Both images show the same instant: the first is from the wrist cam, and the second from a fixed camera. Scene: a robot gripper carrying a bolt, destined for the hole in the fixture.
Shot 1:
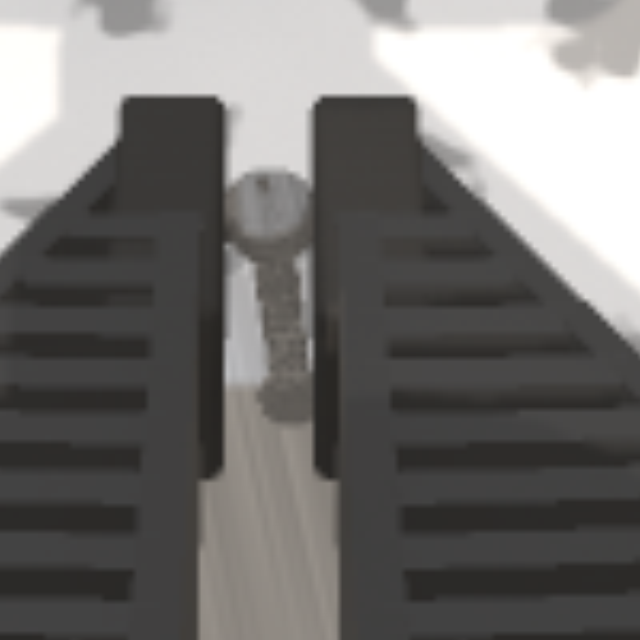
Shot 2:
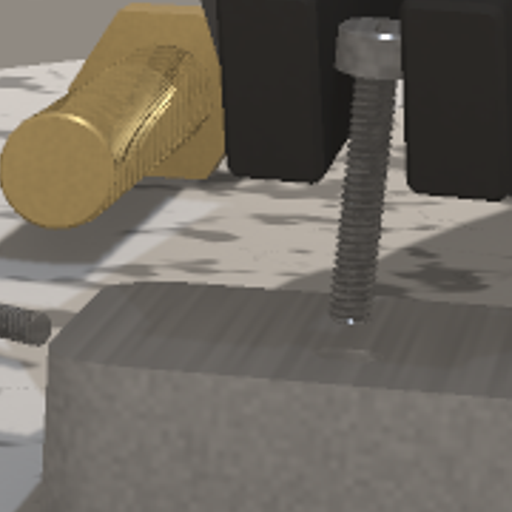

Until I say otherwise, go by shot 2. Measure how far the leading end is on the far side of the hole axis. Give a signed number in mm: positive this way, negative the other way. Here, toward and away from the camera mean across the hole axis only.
-0.7

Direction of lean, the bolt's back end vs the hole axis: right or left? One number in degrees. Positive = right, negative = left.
3

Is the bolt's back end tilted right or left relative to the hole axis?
right

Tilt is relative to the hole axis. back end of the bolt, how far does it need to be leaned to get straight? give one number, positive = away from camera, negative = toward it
+6°
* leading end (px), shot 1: (289, 371)
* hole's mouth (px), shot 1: (291, 396)
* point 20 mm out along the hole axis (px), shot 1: (294, 257)
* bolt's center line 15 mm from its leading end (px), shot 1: (273, 249)
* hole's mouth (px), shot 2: (347, 355)
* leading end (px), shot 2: (349, 319)
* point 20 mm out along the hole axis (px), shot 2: (365, 64)
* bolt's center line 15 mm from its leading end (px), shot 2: (373, 104)
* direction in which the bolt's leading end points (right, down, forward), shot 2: [-0.05, 0.96, 0.27]
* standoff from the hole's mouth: 2.7 mm
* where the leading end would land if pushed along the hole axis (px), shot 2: (347, 357)
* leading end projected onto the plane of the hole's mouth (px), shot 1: (289, 387)
